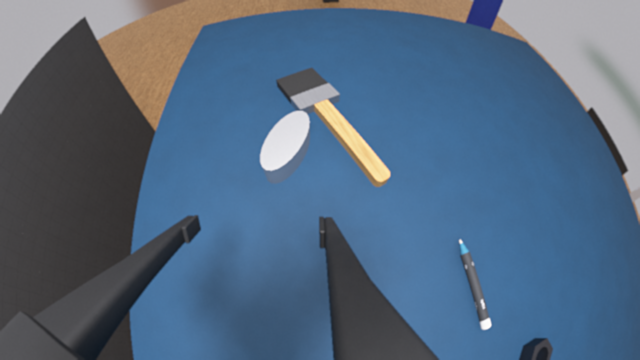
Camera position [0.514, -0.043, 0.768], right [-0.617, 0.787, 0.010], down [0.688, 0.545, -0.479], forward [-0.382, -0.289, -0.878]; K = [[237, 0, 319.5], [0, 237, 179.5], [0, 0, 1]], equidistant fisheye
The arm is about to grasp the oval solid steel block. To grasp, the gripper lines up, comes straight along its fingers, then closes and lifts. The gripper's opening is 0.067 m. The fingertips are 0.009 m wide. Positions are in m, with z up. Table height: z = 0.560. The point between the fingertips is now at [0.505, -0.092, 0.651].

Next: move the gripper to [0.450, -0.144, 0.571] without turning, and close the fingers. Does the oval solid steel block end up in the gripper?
No
